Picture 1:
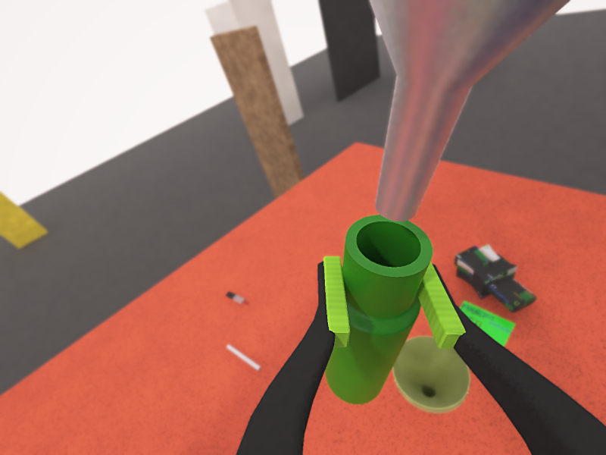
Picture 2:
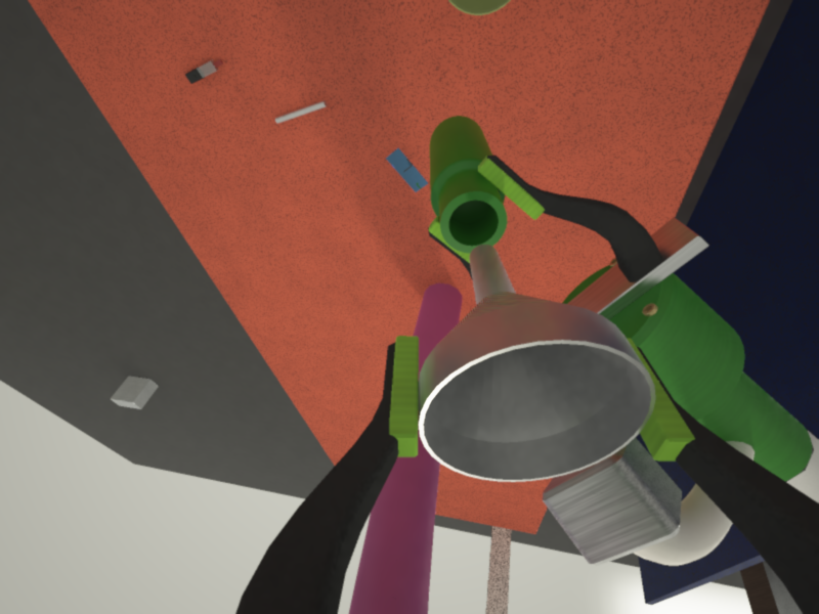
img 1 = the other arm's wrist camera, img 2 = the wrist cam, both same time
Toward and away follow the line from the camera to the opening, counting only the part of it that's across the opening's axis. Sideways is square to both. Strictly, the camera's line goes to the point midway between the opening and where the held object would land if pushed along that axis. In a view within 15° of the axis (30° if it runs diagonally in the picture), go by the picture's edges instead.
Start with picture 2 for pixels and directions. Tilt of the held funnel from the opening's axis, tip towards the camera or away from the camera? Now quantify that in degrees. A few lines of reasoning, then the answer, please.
If it were straight, the held funnel would be seen about 31° from end-on
It's seen about 32° from end-on
Its back end leans 32 - 31 = 1° away from the camera, so its tip points towards the camera
Answer: Towards, 1°
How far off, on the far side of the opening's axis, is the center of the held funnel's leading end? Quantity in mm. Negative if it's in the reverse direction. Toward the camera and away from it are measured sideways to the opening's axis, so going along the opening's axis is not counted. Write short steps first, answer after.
Picture 2: tip at (483, 256), opening at (473, 223)
Picture 1: tip at (395, 207), opening at (388, 242)
Let g be the gap along the axis, d the offset away from picture 2's camera, and s the offset to the right in picture 2
s ≈ 0.9 mm
In picture 2 it looks 11.1 mm out along the axis: 0.44 g + 0.9 d - 0.01 s = 11.1
In picture 1 it looks 8.2 mm out along the axis: 0.71 g - 0.68 d - 0.19 s = 8.2
Solving: g = 16.1 mm, d = 4.5 mm
Answer: 4.5
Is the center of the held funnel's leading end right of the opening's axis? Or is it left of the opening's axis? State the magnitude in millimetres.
Right, 0.9 mm
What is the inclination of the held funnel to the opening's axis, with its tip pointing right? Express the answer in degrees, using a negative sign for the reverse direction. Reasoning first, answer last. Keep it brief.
Tip at (483, 256)
50 mm back along its center line: (517, 370)
If it were straight, that would be at (508, 368)
The difference has a component of 8.5 px right
At about 4.51 px/mm, that's 8.5 / 4.51 = 1.9 mm
Its back end leans asin(1.9 / 50) = 2° that way, so its tip points left
Answer: -2
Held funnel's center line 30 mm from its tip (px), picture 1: (440, 57)
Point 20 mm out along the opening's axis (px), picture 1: (403, 181)
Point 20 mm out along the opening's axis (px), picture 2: (479, 252)
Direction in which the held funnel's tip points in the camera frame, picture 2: [-0.01, -0.63, 0.77]
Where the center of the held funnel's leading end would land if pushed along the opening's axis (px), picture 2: (478, 234)
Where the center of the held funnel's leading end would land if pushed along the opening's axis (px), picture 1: (383, 253)
